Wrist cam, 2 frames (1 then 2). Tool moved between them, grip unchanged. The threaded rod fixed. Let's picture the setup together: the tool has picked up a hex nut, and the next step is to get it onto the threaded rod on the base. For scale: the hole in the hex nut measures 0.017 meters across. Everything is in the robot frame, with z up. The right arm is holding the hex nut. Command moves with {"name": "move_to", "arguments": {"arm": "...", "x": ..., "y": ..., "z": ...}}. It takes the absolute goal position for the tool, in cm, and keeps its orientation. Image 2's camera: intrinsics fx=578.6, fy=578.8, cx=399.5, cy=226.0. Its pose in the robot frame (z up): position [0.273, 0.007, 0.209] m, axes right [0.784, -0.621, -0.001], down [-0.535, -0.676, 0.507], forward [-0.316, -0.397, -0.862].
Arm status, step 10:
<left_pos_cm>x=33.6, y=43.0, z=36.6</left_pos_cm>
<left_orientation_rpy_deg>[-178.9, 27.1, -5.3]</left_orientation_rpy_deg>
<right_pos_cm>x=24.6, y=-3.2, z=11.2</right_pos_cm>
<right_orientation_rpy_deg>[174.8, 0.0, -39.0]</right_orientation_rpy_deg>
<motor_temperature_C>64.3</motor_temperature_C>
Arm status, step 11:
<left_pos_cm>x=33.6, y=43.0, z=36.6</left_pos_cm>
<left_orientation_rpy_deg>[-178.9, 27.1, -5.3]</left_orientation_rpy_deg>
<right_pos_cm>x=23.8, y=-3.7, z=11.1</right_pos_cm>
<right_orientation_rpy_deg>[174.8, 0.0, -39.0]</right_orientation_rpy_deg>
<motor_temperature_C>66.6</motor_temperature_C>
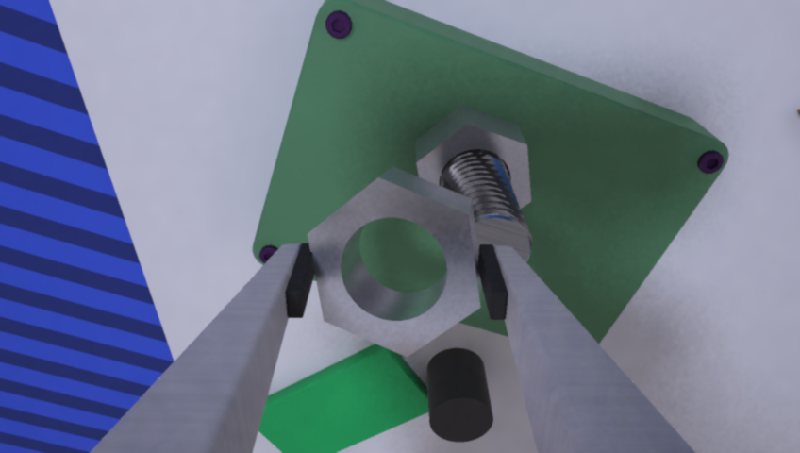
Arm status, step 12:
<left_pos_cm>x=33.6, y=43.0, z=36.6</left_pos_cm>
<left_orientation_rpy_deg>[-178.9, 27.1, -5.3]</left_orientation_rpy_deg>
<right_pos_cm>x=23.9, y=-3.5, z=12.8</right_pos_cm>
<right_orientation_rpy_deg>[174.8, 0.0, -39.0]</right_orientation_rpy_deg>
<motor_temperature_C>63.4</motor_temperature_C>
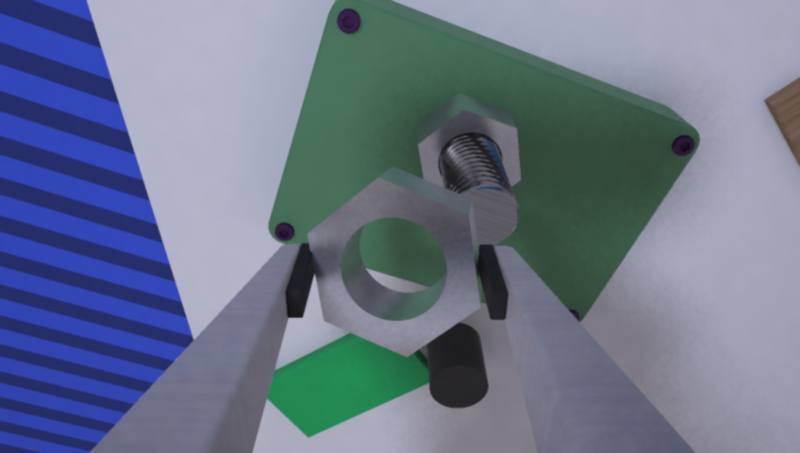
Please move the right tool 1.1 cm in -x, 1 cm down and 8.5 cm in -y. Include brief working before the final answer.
Now at x=23.9, y=-3.5, z=12.8
Move by x=-1.1, y=-8.5, z=-1.0
x: 23.9 - 1.1 = 22.8
y: -3.5 - 8.5 = -12.0
z: 12.8 - 1.0 = 11.8
Answer: {"name": "move_to", "arguments": {"arm": "right", "x": 22.8, "y": -12.0, "z": 11.8}}
